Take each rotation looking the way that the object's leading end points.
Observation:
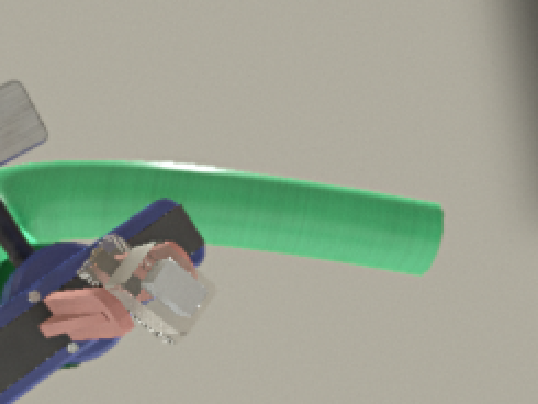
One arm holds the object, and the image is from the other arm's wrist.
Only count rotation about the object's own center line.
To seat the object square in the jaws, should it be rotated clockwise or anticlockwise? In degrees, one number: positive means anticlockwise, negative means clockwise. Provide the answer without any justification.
17.6
